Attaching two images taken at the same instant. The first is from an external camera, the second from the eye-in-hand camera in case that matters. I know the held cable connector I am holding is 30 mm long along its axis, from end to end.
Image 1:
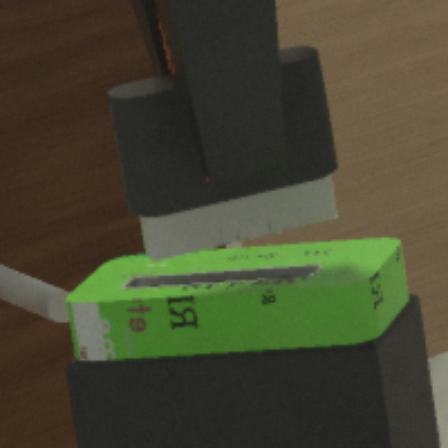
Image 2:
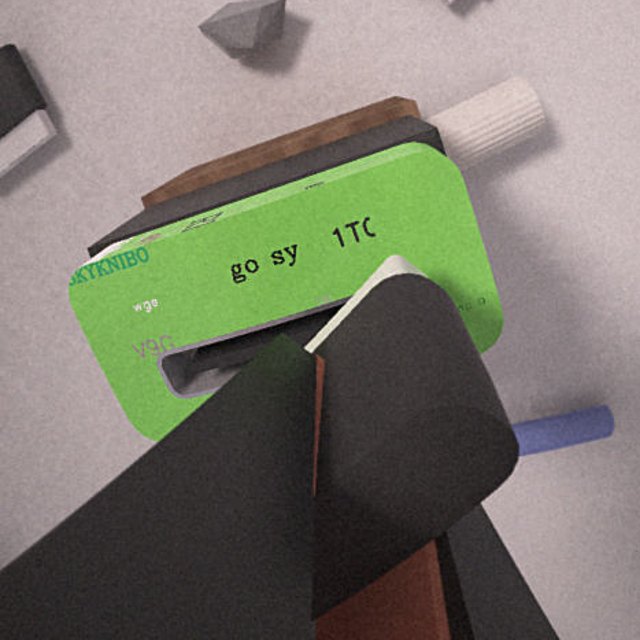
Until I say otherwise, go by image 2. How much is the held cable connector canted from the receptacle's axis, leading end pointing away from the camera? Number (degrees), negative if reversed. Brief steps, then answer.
Leading end at (318, 365)
20 mm back along its center line: (316, 481)
If it were straight, that would be at (310, 471)
The difference has a component of 9.7 px further from the camera
At about 8.47 px/mm, that's 9.7 / 8.47 = 1.1 mm
Its back end leans asin(1.1 / 20) = 3° that way, so its leading end points nearer to the camera
Answer: -3

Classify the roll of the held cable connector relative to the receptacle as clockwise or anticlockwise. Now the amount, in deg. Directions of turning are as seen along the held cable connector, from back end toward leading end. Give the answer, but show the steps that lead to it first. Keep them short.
Across its leading end, its midline runs from (298, 352) to (336, 378)
Matched to the receptacle, that would run from (309, 346) to (326, 384)
So it's rolled about 31° anticlockwise
Answer: anticlockwise, 31°

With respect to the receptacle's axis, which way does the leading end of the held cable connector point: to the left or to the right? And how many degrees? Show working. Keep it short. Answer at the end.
Leading end at (318, 365)
20 mm back along its center line: (316, 481)
If it were straight, that would be at (310, 471)
The difference has a component of 7.4 px to the right
At about 11.55 px/mm, that's 7.4 / 11.55 = 0.6 mm
Its back end leans asin(0.6 / 20) = 2° that way, so its leading end points to the left
Answer: left, 2°

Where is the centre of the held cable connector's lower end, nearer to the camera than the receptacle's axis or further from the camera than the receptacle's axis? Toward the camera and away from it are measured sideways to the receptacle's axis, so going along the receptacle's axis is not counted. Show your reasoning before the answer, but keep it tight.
Image 2: leading end at (318, 365), receptacle at (281, 346)
Image 1: leading end at (242, 235), receptacle at (221, 277)
Let g be the gap along the axis, d the offset away from image 2's camera, and s the offset to the right in image 2
s ≈ 4.8 mm
In image 2 it looks 1.3 mm out along the axis: 0.45 g + 0.89 d - 0.06 s = 1.3
In image 1 it looks 6.5 mm out along the axis: 0.97 g - 0.17 d - 0.19 s = 6.5
Solving: g = 7.3 mm, d = -1.9 mm
Answer: nearer

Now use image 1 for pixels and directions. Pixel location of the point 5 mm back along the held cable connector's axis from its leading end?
(238, 208)

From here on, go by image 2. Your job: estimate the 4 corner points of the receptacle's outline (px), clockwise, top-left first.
(157, 357), (399, 284), (414, 328), (177, 396)

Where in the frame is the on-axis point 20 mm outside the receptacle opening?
(263, 433)

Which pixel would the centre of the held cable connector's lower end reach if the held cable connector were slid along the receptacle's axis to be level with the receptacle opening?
(320, 339)

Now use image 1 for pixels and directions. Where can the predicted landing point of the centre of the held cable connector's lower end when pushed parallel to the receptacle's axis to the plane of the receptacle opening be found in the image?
(249, 276)
